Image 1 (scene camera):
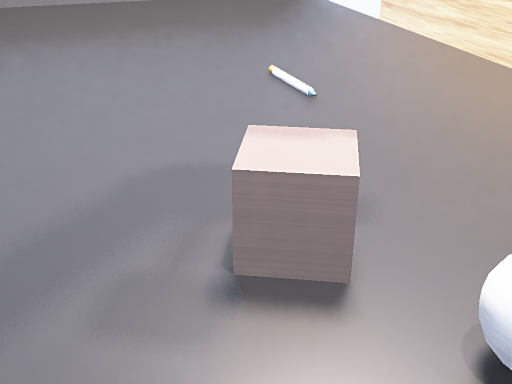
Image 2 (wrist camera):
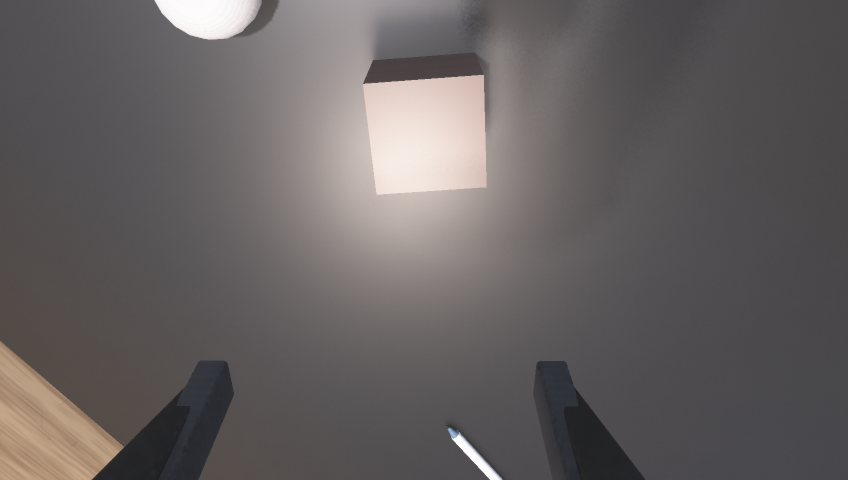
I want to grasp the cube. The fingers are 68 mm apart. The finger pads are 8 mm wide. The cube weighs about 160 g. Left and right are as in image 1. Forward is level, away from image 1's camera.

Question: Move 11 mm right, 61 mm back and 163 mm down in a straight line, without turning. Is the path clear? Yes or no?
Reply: Yes
